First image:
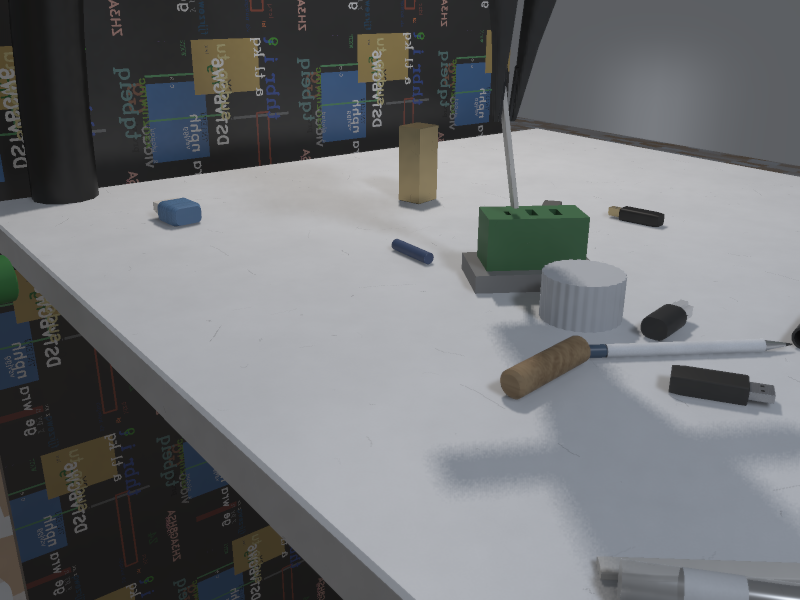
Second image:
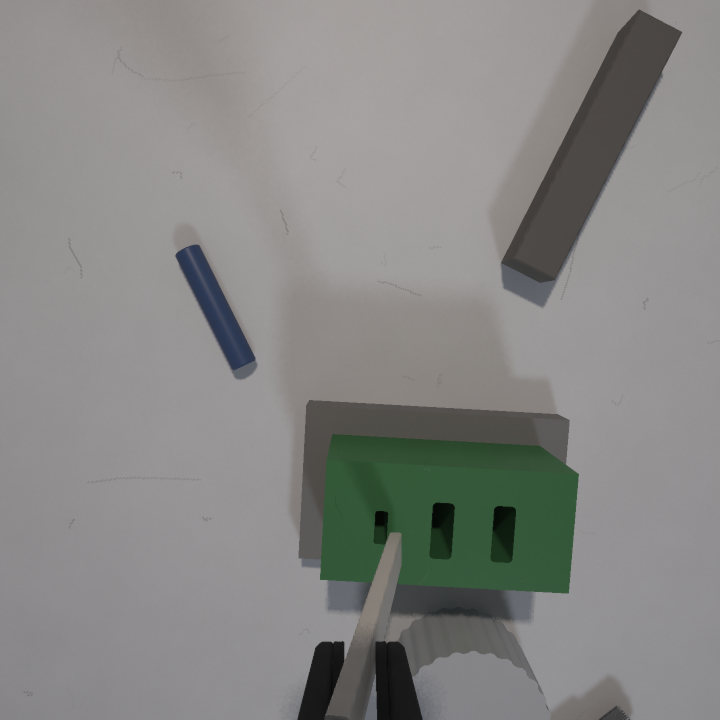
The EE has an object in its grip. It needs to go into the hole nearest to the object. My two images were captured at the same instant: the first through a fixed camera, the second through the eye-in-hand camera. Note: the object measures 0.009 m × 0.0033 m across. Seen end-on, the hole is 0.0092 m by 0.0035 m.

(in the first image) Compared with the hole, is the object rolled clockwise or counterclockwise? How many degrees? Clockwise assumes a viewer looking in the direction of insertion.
counterclockwise, 3 degrees
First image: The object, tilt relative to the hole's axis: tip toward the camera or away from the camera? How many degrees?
toward, 1 degree
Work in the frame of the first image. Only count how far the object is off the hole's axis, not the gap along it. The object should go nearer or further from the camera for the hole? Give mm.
Further, 3 mm.
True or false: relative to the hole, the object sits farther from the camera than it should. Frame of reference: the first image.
False
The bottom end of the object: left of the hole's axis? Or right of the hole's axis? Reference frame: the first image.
right
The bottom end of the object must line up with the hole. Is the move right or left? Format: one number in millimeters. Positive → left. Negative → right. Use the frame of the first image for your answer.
5
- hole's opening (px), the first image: [507, 213]
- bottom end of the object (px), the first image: [514, 207]
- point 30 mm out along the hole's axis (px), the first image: [509, 169]
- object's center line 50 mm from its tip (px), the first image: [506, 132]
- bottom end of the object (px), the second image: [395, 549]
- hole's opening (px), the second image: [380, 527]
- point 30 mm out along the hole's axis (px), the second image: [385, 574]
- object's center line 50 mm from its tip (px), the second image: [371, 632]
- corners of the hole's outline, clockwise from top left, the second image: [375, 510], [388, 511], [386, 544], [373, 543]
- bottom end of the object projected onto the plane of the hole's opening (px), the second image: [394, 542]
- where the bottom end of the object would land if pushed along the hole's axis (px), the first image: [514, 214]
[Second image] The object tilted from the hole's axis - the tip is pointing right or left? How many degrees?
right, 8 degrees
